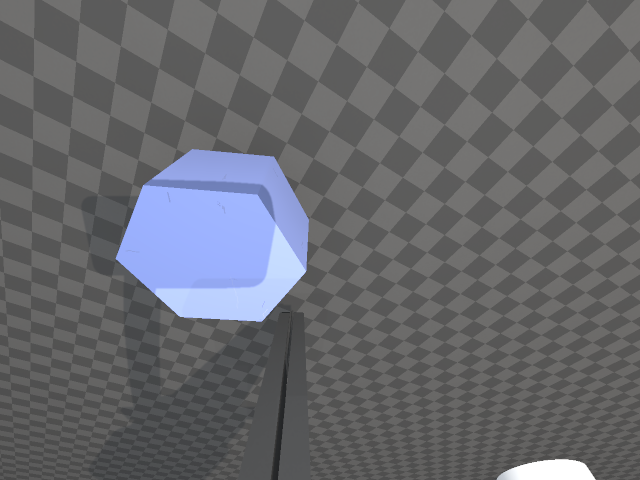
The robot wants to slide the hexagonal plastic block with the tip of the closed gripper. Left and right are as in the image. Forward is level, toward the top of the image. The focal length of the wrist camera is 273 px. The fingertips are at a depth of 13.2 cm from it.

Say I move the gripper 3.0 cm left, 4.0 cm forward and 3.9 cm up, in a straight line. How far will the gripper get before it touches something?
About 2.7 cm
